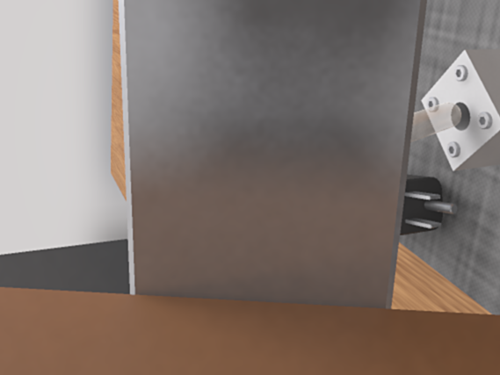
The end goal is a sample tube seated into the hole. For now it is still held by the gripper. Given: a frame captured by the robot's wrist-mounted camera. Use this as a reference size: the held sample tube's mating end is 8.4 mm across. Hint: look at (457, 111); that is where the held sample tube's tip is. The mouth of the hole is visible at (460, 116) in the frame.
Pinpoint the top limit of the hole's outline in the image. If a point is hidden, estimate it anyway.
(459, 102)
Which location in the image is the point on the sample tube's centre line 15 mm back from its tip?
(421, 124)
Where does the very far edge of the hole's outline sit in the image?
(451, 117)
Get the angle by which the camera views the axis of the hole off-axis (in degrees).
50°
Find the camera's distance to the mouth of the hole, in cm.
19.2 cm
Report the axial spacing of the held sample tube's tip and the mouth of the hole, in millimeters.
3.9 mm
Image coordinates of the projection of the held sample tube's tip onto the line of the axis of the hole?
(451, 117)
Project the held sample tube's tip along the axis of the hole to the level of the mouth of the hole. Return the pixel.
(466, 111)
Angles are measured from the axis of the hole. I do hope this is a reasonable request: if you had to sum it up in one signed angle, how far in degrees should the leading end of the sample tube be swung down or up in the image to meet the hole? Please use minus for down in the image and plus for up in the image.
-12°
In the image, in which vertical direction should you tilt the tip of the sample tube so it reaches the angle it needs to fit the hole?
Down
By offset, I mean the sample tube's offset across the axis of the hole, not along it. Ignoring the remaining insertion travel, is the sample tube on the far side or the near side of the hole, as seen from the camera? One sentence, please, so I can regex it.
It is on the near side.
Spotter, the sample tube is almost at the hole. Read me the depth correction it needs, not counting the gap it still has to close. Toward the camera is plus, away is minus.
-3.4 mm
